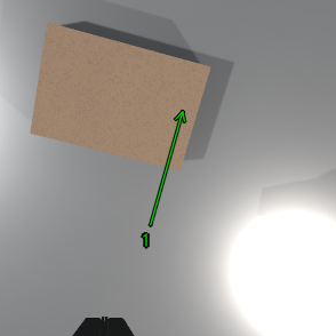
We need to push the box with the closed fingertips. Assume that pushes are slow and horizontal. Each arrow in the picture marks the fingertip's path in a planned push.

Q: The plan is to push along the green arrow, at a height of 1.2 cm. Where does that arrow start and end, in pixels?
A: From (150, 225) to (182, 111)

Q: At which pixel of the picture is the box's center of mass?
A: (118, 99)

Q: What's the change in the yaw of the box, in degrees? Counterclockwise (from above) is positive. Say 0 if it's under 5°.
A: 33
